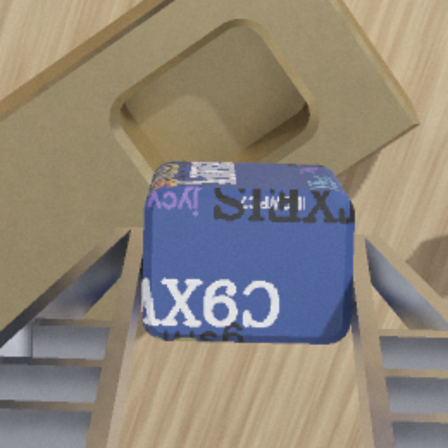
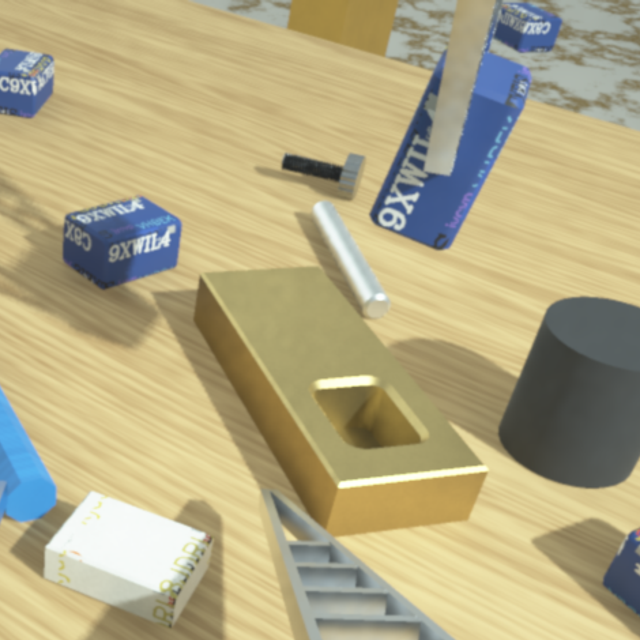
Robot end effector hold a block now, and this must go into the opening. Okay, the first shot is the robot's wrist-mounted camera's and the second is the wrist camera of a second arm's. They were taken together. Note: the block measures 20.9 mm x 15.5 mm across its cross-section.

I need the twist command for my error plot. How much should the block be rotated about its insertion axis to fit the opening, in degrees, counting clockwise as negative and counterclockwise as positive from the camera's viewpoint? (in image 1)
36°

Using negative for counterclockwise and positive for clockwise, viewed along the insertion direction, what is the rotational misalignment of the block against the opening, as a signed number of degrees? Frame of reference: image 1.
+36°

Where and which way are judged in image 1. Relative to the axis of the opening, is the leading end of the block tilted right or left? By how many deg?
1° left

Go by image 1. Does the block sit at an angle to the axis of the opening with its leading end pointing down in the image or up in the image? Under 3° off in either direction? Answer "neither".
down

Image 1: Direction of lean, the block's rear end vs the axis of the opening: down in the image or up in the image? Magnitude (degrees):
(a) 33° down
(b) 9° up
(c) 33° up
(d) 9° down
b

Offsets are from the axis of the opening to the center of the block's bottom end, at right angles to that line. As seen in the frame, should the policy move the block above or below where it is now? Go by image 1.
Above

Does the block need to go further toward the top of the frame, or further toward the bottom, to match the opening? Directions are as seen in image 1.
Further toward the top

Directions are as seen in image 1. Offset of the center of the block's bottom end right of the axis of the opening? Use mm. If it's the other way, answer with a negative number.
4

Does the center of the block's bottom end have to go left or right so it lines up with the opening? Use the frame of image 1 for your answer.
left
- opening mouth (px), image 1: (214, 118)
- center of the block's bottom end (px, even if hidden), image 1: (243, 230)
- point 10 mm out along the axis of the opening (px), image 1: (213, 136)
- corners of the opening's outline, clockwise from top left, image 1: (108, 113), (247, 18), (319, 123), (182, 214)
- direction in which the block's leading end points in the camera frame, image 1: [0.00, -0.17, 0.99]
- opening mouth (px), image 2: (367, 411)
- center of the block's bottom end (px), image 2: (414, 217)
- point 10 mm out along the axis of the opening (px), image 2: (378, 372)
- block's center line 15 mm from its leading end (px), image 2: (451, 140)
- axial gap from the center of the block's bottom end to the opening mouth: 46 mm
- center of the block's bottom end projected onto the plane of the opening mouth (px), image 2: (356, 417)
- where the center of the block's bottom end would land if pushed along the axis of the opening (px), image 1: (241, 131)

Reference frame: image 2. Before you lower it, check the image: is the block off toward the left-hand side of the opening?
Yes

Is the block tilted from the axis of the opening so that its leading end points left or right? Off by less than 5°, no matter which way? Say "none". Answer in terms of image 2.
left
